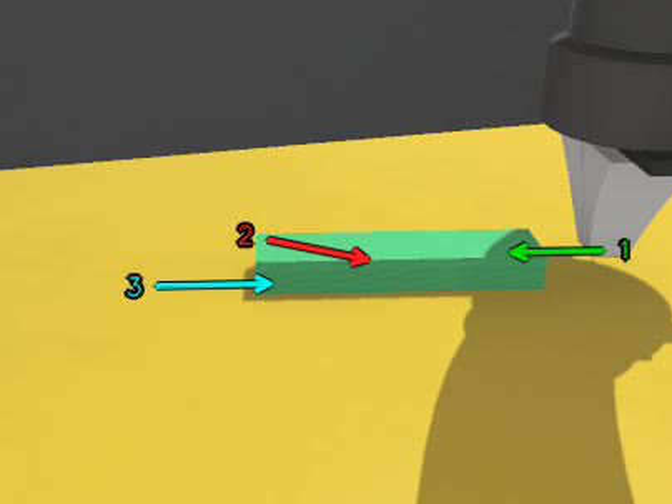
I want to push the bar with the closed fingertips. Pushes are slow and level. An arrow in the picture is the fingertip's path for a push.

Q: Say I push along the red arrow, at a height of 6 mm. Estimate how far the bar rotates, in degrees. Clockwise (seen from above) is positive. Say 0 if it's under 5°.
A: -13
